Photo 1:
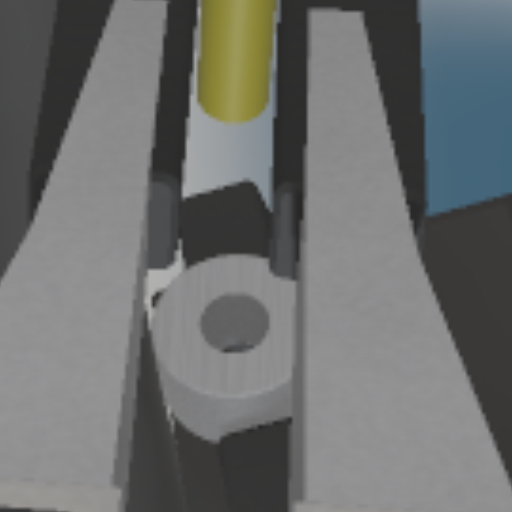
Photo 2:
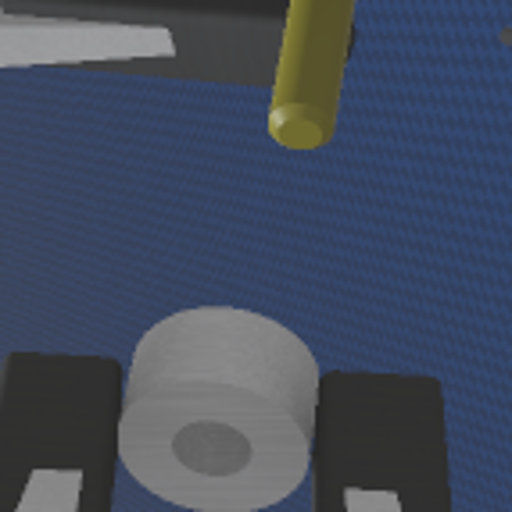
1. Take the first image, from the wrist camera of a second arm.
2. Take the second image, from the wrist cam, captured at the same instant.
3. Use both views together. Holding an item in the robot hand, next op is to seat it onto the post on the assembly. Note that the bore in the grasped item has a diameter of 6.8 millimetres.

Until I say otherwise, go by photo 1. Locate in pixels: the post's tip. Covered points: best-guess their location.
(232, 102)
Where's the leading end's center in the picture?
(234, 322)
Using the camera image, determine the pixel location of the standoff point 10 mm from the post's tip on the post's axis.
(227, 172)
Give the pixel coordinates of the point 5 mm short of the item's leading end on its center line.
(238, 350)
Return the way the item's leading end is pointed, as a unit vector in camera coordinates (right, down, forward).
[-0.13, -0.66, -0.74]
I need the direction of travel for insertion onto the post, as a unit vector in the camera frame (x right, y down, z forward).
[-0.01, -0.69, -0.73]
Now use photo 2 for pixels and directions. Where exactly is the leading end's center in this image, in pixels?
(226, 373)
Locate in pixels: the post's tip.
(299, 134)
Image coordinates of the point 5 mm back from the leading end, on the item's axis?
(218, 413)
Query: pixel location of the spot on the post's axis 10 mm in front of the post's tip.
(286, 211)
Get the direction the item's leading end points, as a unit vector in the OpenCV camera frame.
[0.20, -0.72, 0.66]
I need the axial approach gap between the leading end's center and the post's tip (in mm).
30 mm
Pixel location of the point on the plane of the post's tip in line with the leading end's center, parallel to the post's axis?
(272, 123)
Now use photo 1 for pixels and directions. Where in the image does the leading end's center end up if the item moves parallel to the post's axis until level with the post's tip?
(248, 124)
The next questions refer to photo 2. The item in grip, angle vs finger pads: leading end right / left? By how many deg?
Right, 5°
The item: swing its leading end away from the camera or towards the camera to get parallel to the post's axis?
Towards
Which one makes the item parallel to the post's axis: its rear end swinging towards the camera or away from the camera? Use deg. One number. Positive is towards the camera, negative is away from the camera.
-7
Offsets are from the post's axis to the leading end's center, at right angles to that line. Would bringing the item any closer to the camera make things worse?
Yes
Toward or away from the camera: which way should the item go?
Away from the camera
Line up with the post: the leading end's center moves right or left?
Right
